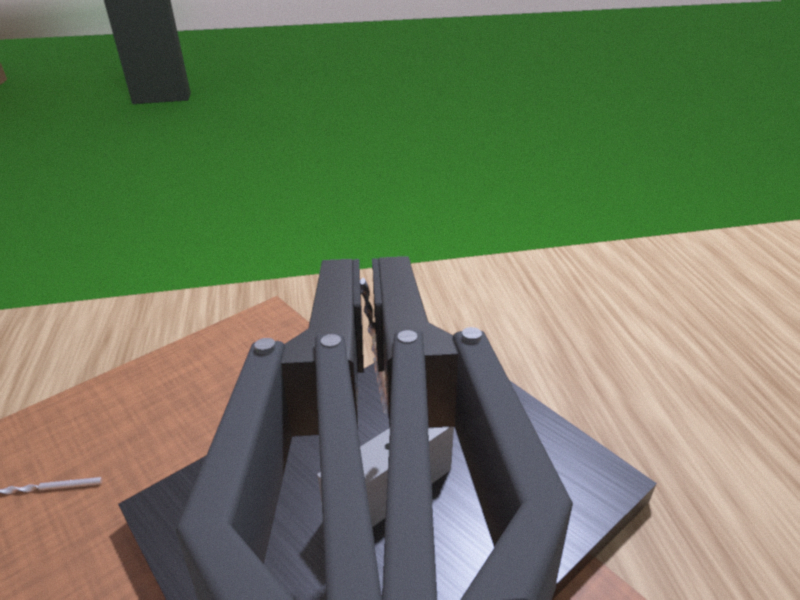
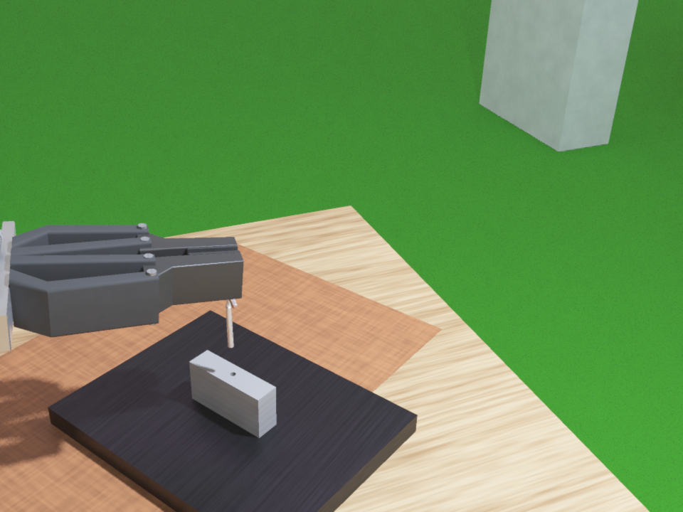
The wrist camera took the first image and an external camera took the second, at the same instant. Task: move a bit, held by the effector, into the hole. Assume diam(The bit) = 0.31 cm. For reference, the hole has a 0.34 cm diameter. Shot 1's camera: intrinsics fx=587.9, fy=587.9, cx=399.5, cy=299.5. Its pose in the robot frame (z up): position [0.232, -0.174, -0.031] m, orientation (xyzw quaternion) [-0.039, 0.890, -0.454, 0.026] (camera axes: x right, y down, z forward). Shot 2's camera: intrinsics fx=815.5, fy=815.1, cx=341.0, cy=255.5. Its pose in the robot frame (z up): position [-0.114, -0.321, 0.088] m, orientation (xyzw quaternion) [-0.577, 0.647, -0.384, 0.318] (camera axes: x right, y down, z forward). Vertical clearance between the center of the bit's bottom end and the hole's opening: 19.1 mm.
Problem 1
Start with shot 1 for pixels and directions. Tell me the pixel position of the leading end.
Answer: (387, 411)
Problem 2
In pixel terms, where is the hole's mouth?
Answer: (388, 446)
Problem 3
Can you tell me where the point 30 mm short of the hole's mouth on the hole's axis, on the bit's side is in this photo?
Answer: (386, 387)
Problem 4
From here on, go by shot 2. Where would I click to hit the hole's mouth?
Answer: (233, 374)
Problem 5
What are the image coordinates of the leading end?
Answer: (230, 346)
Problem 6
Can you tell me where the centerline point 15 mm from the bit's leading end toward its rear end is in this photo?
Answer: (229, 322)
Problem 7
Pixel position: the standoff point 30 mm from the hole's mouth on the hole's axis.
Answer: (231, 330)
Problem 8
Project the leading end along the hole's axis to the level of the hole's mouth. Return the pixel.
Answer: (232, 374)
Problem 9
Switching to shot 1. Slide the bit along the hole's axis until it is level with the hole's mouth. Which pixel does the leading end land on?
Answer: (389, 447)
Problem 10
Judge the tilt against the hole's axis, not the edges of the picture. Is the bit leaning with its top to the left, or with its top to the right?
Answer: Top to the left
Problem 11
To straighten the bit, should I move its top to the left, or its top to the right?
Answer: Top to the right
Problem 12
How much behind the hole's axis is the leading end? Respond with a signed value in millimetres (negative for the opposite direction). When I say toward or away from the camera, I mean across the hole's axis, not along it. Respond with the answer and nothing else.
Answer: -0.5
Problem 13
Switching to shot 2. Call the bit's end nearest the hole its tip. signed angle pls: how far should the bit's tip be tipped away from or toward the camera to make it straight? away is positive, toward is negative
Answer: +6°
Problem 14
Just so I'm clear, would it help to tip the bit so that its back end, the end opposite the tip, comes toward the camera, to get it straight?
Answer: Yes
